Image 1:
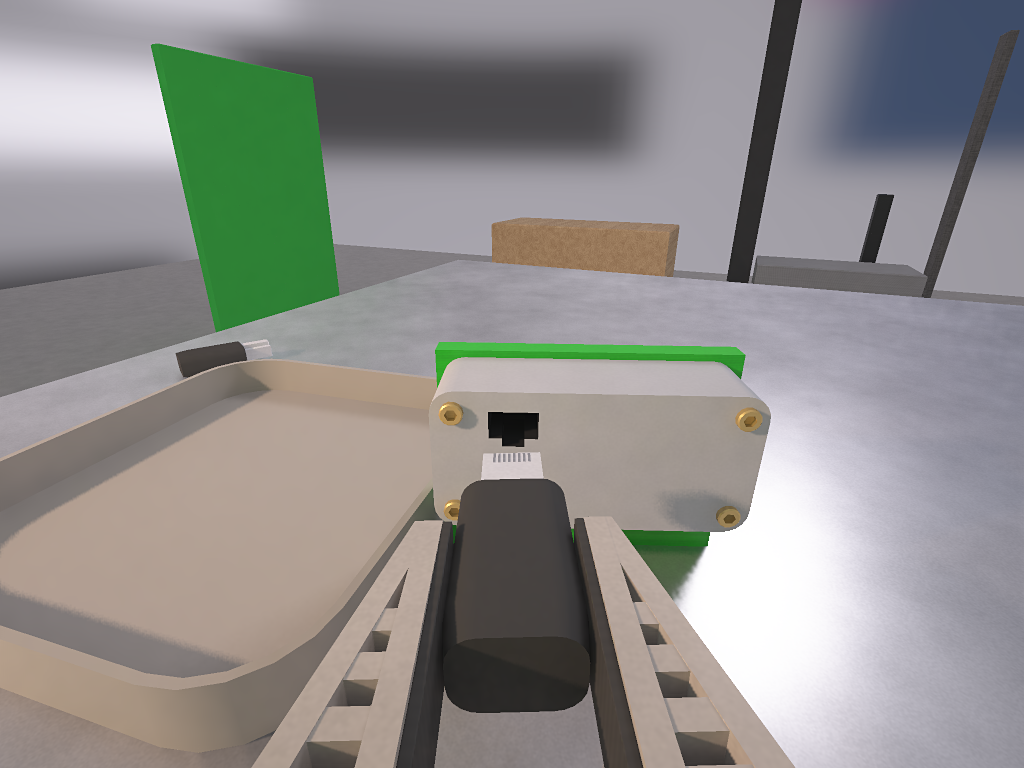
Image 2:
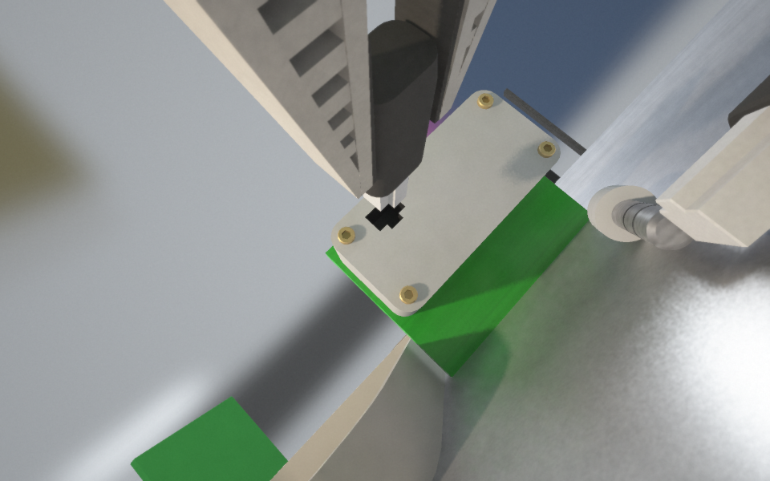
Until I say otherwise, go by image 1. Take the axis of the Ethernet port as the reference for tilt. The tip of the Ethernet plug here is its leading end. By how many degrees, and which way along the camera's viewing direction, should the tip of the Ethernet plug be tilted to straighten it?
2° toward the camera
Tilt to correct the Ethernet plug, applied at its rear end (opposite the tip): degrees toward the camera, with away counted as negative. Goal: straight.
-2°
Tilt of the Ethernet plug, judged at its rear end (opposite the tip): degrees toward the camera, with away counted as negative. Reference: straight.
2°
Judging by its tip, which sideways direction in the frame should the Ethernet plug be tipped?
Right
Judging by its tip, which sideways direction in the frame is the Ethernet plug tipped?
Left
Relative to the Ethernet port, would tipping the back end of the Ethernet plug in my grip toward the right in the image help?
No
